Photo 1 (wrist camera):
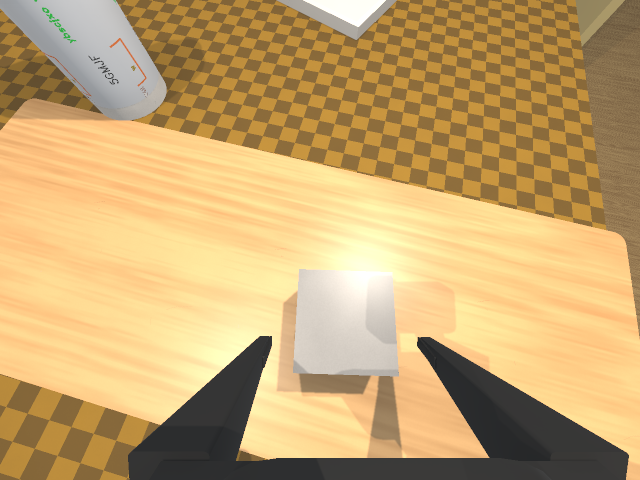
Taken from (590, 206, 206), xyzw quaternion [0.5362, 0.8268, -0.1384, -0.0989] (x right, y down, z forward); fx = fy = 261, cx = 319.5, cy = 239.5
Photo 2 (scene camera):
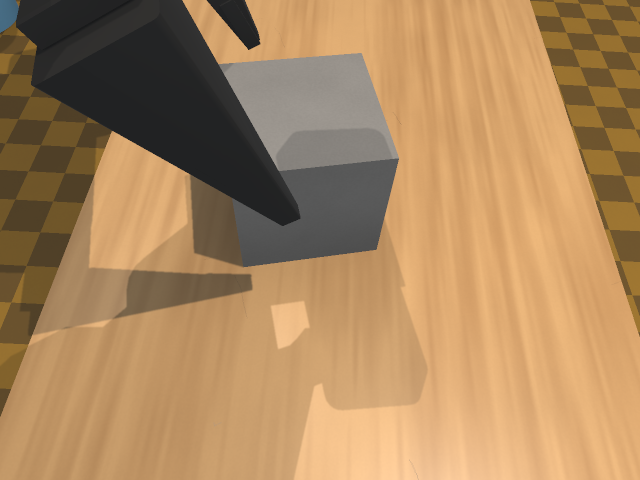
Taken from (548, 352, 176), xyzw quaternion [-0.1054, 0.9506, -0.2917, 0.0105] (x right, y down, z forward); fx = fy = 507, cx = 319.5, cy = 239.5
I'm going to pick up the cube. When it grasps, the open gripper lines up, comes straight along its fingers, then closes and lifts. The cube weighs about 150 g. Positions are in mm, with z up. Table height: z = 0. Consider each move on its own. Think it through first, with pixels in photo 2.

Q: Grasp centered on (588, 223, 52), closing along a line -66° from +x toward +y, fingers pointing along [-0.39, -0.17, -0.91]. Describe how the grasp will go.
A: Open fingertips: (254, 47) and (289, 206)
Their height above the table: 52 mm
Way in: clear.
The fingers overlap it by 5 mm from their tips.
Width at the pads: 54 mm
Once gripped, the pads press on it head-on.
Weight: about 150 g
Center of mass: (301, 162)
The pads can hold that.
Answer: It's held firmly, and lifts cleanly.

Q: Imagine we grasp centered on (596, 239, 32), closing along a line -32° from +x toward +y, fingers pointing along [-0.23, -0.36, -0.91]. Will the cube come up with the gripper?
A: Open fingertips: (173, 128) and (317, 251)
Their height above the table: 32 mm
Way in: clear.
The fingers overlap it by 26 mm from their tips.
They meet a corner or a slope.
That's too steep for friction to hold.
Answer: No.
